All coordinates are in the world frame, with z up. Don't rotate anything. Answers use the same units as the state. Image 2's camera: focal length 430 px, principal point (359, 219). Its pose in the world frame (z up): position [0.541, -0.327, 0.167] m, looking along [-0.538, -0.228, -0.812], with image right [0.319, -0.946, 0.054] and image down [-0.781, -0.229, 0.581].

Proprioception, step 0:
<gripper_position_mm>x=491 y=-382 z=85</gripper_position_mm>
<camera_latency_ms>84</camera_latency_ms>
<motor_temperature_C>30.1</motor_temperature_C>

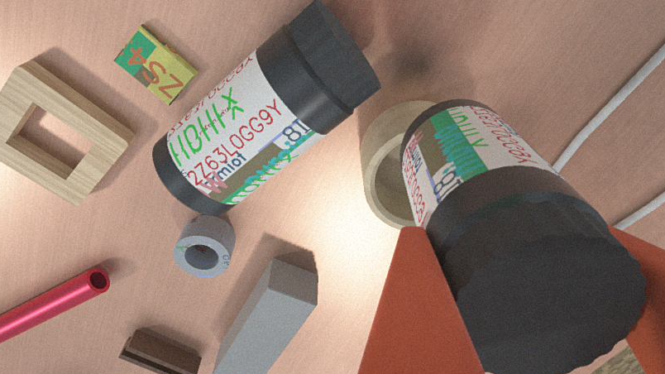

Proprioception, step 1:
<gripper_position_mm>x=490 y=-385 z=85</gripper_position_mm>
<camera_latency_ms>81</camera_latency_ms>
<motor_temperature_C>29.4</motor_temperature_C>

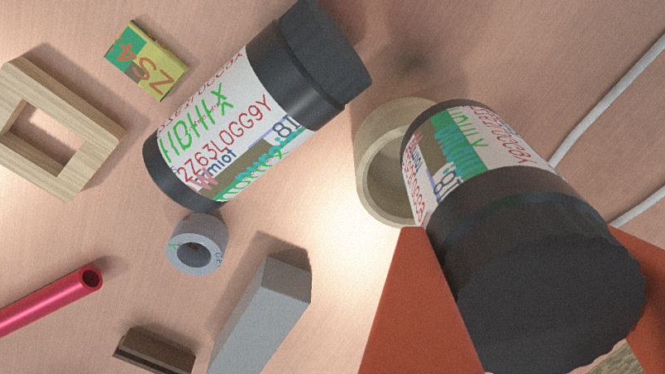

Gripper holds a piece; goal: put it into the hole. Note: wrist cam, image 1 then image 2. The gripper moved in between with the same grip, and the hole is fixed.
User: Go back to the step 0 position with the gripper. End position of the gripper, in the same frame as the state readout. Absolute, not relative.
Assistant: x=491 y=-382 z=85
